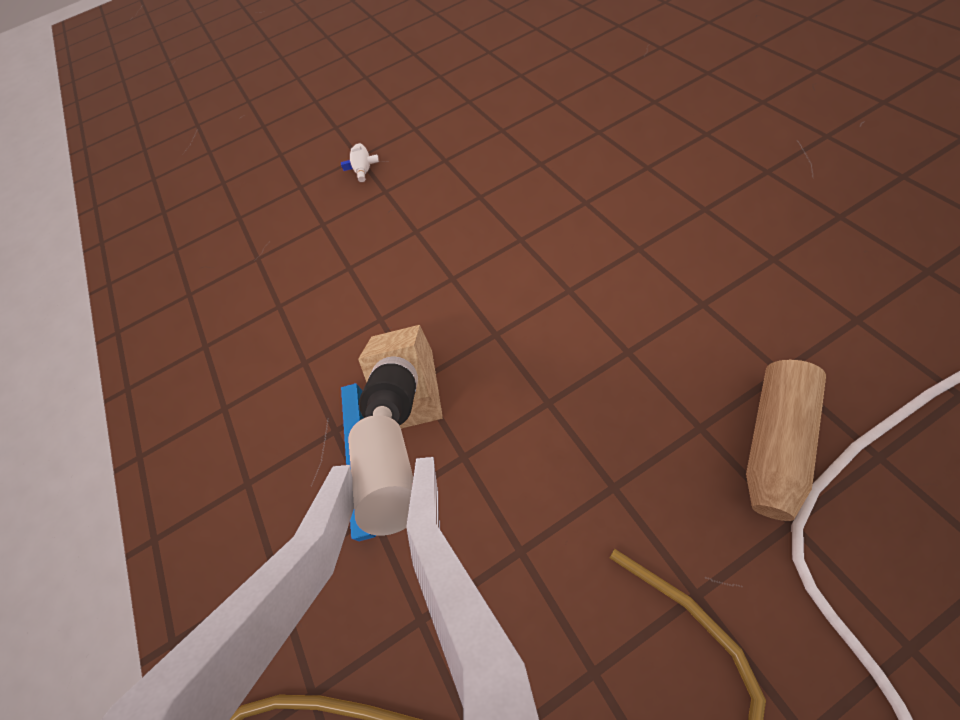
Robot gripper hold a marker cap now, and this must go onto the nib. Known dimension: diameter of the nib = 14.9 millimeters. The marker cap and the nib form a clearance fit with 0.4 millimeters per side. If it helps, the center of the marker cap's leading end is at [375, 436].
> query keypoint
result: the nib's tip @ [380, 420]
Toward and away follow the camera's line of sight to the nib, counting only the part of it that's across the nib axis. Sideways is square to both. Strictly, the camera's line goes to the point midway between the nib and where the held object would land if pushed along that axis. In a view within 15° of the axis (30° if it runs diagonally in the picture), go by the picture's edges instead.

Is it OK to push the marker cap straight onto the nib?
No. Tilt the marker cap's back end 16° left, pivoting on its leading end. Then slide it straight on.
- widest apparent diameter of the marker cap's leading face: 54 px
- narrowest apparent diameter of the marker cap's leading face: 42 px
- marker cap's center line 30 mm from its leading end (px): [385, 494]
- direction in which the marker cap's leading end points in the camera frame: [-0.30, -0.44, 0.85]
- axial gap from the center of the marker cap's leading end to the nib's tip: 12.3 mm
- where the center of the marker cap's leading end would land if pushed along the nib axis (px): [380, 420]
